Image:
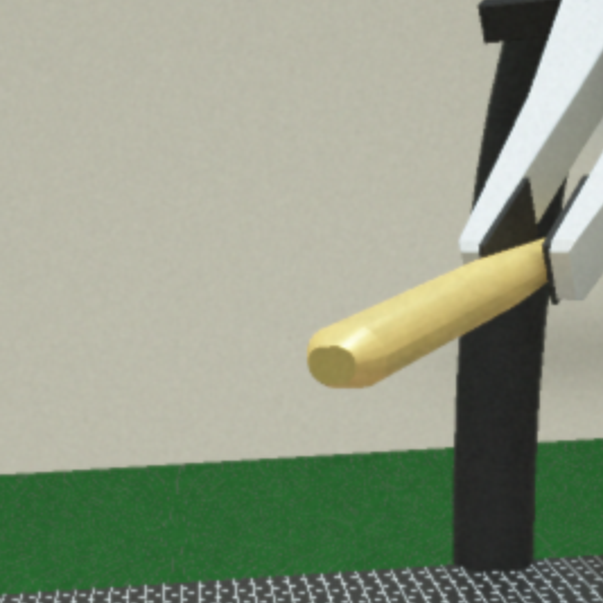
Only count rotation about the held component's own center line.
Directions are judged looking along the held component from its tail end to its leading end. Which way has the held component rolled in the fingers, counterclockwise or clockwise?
Clockwise
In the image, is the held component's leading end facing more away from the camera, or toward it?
Toward
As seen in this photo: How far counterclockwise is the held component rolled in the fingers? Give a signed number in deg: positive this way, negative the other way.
5.2
